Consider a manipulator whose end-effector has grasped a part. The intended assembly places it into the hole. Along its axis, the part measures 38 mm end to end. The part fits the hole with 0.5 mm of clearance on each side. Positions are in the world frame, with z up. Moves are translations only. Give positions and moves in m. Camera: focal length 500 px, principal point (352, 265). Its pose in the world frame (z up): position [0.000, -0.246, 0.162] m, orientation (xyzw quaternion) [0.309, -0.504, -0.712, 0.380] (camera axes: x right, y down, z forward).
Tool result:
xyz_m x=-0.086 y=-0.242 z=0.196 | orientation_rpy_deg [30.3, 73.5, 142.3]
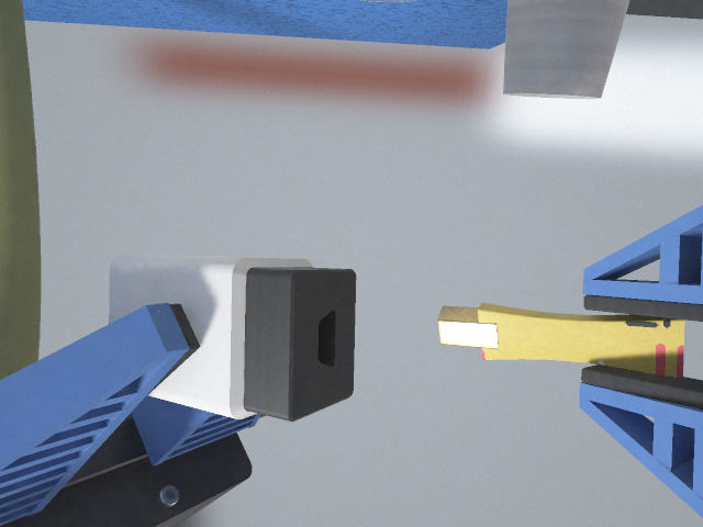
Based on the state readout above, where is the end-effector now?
x=-0.086 y=-0.242 z=0.196
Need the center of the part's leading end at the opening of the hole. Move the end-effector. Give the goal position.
x=-0.060 y=-0.233 z=0.191
